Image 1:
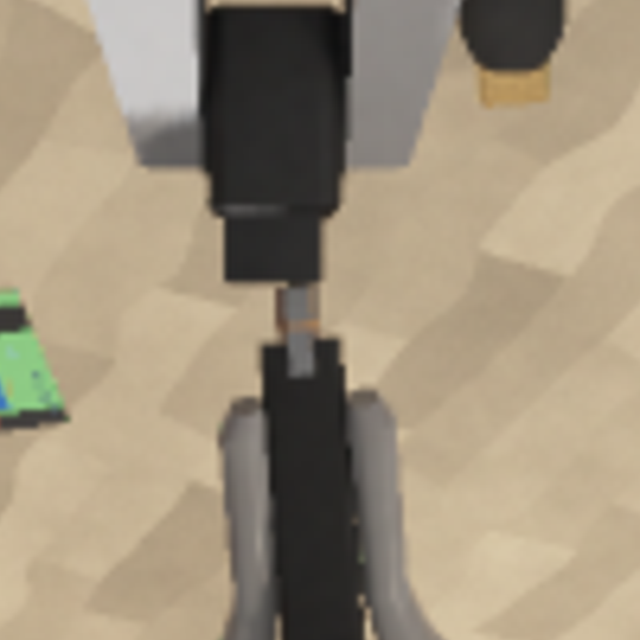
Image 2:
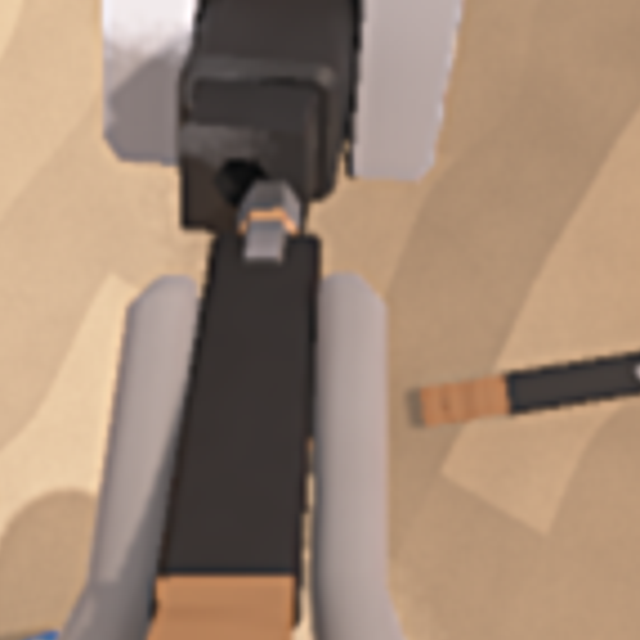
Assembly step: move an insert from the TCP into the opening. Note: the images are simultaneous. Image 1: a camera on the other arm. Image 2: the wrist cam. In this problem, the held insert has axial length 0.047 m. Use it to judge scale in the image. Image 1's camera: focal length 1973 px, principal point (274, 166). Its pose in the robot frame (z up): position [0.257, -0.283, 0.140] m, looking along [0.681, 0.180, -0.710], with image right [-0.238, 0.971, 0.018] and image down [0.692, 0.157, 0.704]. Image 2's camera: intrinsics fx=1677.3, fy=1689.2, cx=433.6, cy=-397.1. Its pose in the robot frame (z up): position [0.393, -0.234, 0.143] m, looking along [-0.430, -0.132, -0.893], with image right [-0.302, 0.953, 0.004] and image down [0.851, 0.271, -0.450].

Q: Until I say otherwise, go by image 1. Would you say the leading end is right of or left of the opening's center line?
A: Right
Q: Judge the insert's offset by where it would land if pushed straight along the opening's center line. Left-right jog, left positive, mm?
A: 2.0 mm
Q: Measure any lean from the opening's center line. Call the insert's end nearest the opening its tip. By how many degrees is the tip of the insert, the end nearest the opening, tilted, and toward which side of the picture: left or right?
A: 5° to the left
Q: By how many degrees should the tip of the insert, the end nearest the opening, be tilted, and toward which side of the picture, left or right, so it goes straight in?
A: 5° to the right
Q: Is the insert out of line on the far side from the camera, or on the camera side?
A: On the far side from the camera, 1.2 mm.
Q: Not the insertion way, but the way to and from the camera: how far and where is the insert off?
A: 1.2 mm too far from the camera
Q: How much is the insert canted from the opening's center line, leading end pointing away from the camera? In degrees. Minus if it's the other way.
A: -2
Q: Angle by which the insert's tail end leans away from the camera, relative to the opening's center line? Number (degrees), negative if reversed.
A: 2
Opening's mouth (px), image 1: (272, 282)
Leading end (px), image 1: (295, 286)
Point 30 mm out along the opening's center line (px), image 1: (271, 630)
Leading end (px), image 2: (271, 203)
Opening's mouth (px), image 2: (242, 182)
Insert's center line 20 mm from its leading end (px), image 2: (246, 427)
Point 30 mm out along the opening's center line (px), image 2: (140, 525)
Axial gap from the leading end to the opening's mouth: 0.3 mm
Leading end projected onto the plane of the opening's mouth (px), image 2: (271, 201)
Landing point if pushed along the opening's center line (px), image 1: (295, 282)
